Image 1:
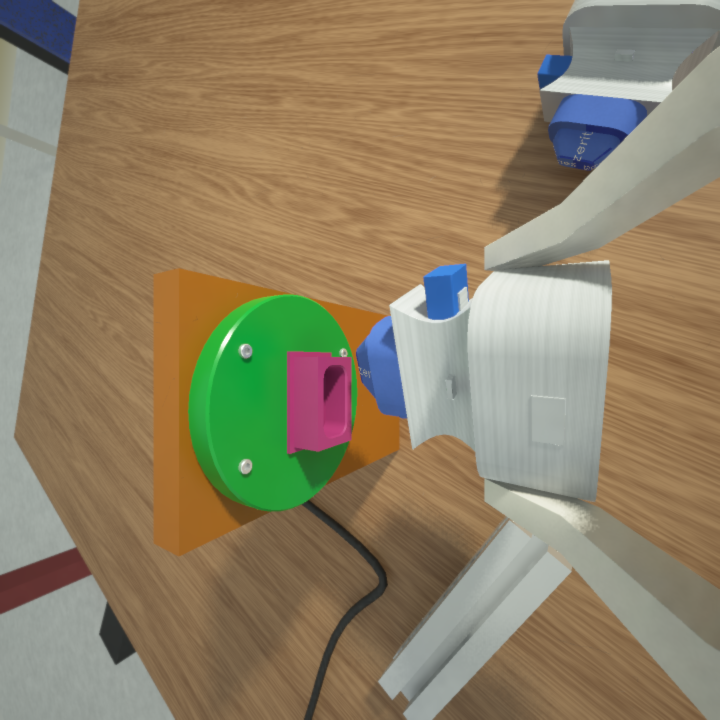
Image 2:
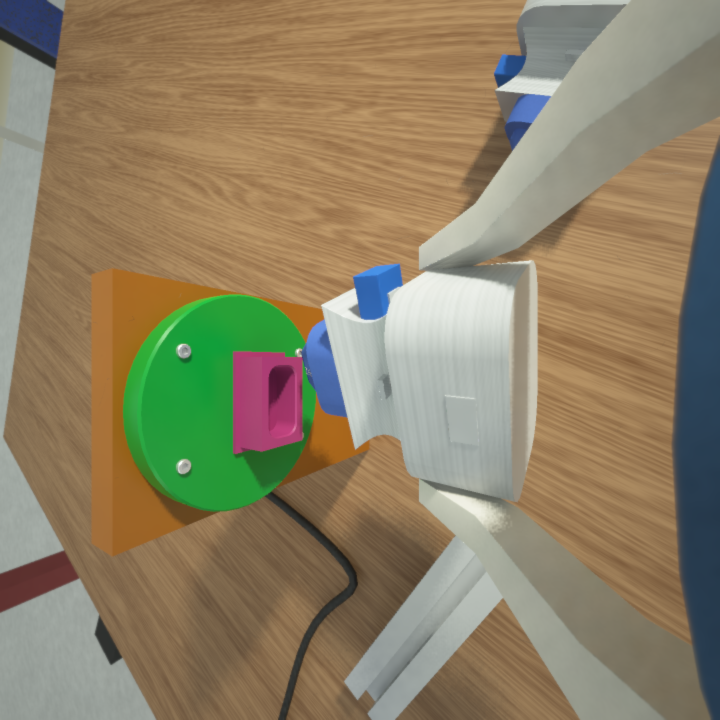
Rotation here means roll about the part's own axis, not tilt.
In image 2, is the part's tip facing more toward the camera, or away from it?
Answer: away
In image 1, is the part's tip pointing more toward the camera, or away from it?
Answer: away
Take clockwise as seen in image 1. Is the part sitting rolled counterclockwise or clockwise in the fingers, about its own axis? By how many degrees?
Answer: counterclockwise, 25°
